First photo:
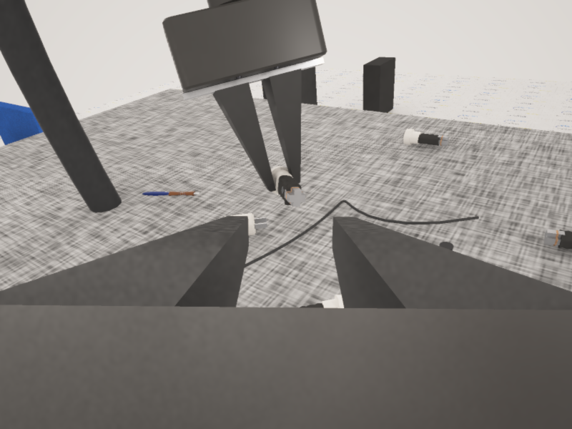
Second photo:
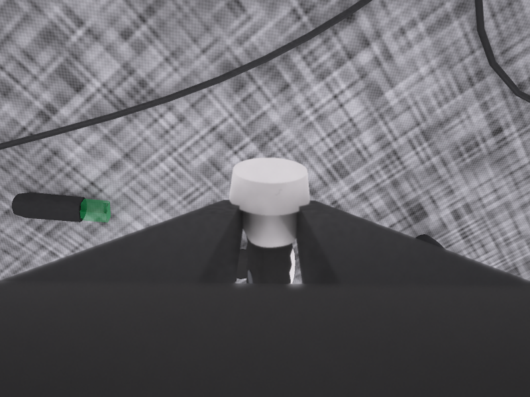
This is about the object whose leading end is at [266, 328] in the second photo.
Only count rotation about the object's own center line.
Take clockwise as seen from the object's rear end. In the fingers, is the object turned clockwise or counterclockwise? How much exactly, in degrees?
counterclockwise, 18°

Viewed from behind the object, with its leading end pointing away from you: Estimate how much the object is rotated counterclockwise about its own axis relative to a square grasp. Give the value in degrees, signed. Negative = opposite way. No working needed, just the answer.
18

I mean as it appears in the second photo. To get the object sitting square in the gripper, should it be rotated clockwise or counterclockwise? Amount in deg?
clockwise, 18°

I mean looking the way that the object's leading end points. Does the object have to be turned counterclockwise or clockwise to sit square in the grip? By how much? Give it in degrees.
clockwise, 18°
